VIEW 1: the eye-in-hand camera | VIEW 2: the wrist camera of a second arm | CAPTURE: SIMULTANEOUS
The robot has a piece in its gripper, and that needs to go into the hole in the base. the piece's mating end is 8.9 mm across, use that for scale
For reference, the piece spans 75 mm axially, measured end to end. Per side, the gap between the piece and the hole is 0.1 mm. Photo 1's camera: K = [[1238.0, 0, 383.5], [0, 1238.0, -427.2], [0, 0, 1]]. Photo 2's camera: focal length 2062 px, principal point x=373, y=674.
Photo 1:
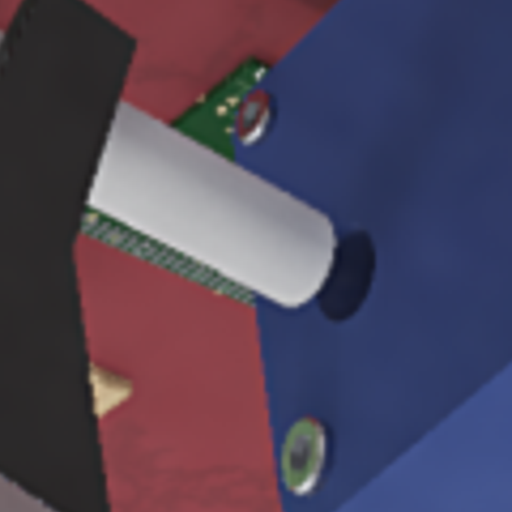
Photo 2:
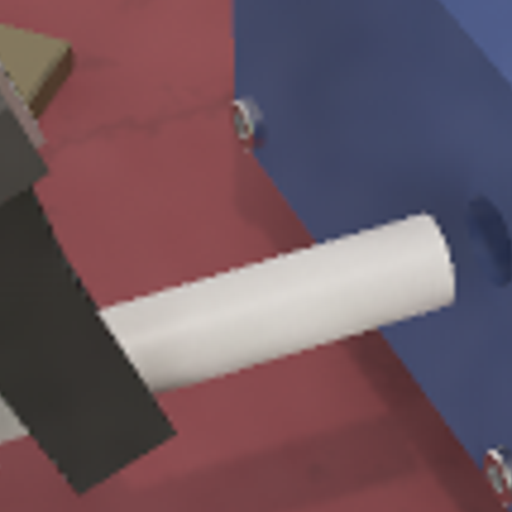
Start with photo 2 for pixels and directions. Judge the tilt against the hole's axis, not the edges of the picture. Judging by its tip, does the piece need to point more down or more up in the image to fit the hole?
up
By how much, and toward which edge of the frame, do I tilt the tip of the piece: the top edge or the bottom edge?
2° toward the top edge
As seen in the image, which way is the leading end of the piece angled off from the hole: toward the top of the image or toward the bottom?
bottom
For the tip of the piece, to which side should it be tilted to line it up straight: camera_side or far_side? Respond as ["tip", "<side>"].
["tip", "far_side"]
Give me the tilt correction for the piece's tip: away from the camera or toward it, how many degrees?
Away from the camera, 6°
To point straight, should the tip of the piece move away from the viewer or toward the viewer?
away
